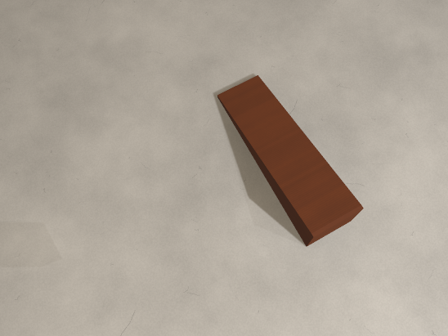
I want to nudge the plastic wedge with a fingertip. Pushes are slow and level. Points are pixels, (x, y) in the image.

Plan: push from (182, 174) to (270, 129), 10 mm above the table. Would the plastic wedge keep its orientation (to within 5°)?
No
